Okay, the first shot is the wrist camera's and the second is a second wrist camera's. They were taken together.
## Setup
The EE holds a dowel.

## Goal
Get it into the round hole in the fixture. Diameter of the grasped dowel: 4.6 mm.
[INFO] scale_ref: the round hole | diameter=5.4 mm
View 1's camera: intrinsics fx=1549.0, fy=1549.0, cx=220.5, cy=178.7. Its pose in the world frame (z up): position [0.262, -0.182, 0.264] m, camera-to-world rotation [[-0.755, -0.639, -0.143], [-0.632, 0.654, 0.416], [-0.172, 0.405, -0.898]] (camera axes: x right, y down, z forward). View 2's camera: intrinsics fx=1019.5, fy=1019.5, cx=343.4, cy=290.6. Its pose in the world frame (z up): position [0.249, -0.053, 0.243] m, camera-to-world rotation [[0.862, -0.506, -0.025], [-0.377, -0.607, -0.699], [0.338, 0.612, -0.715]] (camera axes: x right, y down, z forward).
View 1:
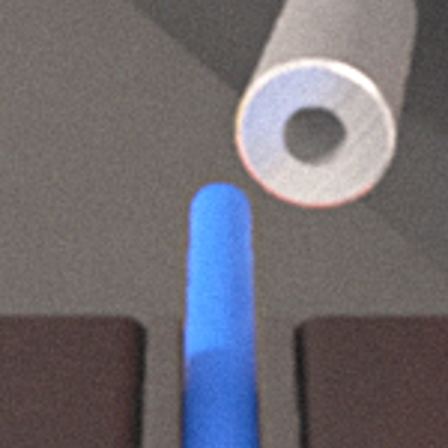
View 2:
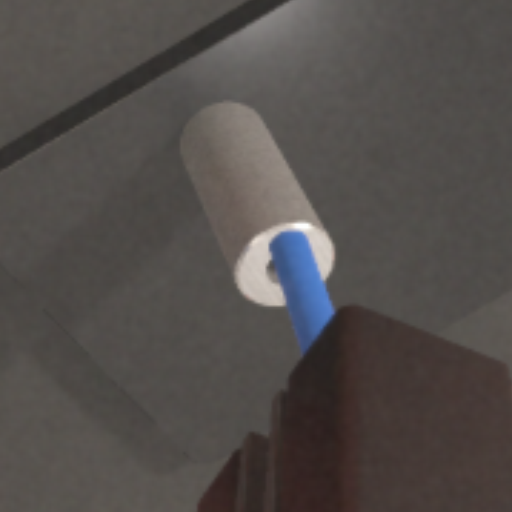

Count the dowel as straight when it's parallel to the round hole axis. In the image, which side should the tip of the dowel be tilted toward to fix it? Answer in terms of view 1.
Right
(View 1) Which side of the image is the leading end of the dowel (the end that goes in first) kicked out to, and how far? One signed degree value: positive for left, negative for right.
9°
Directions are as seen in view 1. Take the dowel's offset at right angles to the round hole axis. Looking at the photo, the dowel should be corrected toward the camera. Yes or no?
Yes
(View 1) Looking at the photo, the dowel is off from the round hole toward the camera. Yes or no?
No
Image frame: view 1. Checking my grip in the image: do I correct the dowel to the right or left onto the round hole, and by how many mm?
Right, 5.1 mm
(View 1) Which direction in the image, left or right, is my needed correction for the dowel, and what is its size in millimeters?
Right, 5.1 mm
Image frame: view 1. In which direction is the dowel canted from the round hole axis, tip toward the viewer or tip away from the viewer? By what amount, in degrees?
away, 4 degrees
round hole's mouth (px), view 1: [314, 136]
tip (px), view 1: [221, 209]
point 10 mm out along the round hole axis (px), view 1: [298, 186]
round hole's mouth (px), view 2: [286, 267]
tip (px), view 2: [287, 242]
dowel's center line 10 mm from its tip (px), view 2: [309, 307]
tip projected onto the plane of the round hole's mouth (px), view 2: [274, 216]
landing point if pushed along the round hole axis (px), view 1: [231, 182]
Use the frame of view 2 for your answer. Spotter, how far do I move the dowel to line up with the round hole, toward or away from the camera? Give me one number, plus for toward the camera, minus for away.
-8.1 mm
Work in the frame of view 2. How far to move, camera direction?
8.1 mm away from the camera.
